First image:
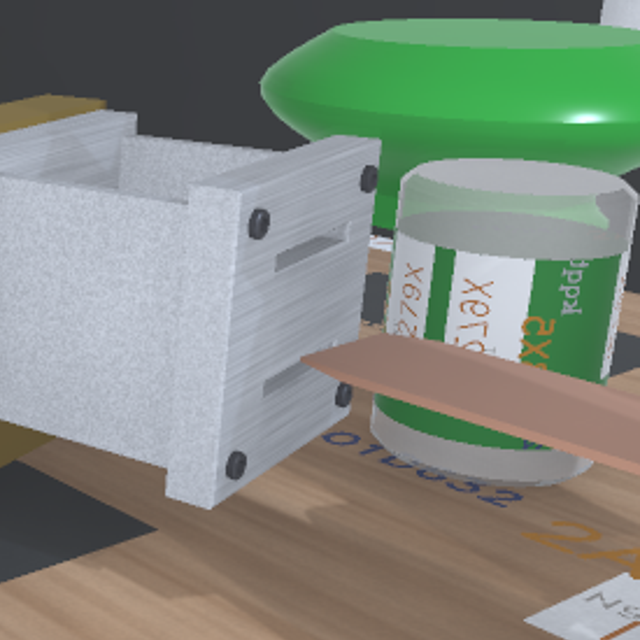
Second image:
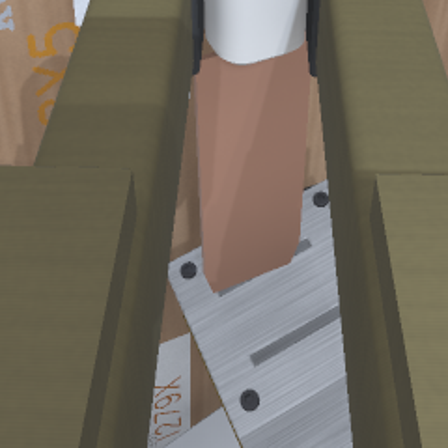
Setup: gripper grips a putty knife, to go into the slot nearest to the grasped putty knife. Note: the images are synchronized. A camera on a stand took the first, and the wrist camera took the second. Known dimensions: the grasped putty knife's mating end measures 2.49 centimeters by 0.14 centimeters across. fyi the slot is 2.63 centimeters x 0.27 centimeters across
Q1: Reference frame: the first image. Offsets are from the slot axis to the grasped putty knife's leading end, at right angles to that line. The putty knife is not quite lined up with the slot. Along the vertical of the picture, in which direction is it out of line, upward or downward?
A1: Upward
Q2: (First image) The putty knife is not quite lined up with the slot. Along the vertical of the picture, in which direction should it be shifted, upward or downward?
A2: Downward
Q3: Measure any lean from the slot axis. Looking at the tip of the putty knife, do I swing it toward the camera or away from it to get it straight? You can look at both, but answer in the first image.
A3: Toward
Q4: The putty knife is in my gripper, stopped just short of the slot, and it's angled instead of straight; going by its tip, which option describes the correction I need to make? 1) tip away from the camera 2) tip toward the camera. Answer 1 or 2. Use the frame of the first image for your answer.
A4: 2
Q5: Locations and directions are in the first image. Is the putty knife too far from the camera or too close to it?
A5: Too far from the camera, by 3.0 mm.
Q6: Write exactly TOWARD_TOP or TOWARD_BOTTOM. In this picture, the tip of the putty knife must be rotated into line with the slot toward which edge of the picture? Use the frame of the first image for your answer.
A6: TOWARD_BOTTOM
